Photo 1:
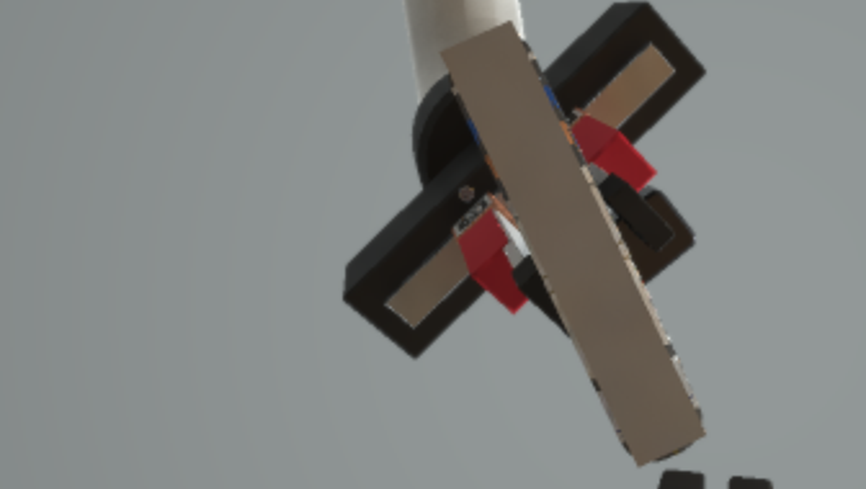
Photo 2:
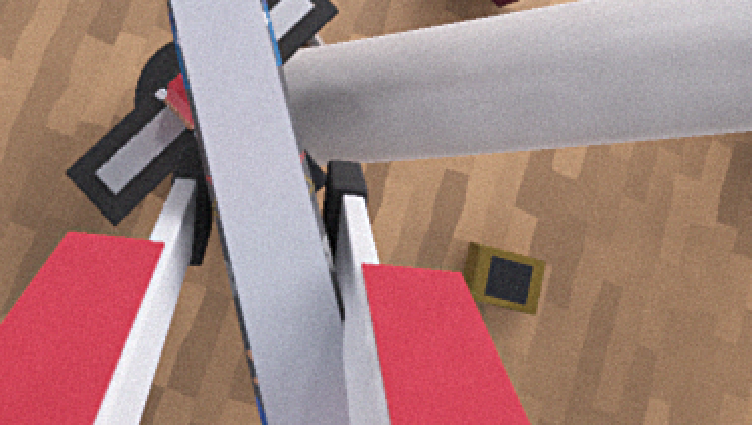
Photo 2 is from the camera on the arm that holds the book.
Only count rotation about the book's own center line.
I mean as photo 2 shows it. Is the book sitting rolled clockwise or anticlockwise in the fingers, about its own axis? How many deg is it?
20° anticlockwise

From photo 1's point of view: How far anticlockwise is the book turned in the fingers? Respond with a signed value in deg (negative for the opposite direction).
-20

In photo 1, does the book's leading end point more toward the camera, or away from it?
Toward

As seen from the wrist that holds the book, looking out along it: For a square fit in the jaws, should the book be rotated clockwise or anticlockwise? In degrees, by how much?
20° clockwise

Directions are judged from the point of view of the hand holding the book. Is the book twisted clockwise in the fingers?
No
